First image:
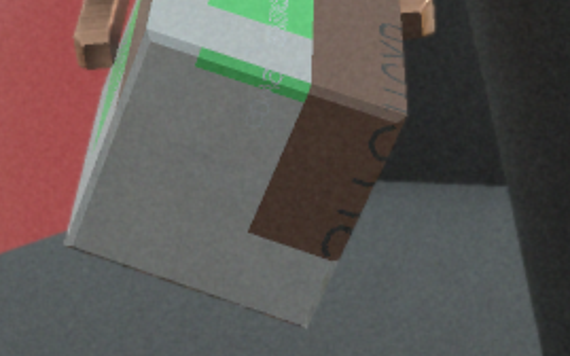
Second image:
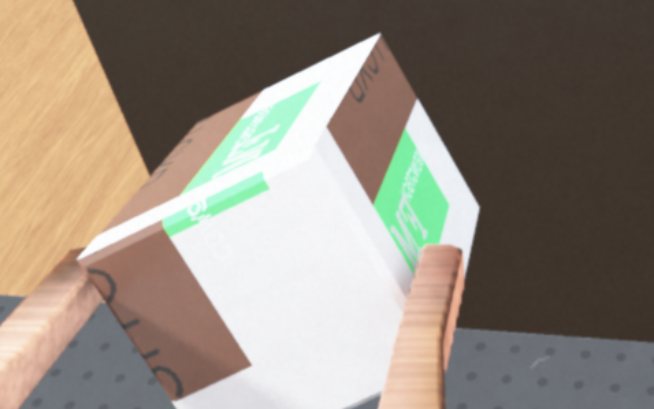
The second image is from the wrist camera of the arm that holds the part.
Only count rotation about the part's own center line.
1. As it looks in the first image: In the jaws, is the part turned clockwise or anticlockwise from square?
clockwise
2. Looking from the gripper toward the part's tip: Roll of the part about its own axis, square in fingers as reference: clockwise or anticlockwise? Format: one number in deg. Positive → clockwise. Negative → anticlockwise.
-27
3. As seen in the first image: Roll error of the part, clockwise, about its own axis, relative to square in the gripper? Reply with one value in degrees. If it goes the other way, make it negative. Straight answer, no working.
27
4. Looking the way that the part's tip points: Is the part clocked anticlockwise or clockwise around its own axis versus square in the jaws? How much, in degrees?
27° anticlockwise
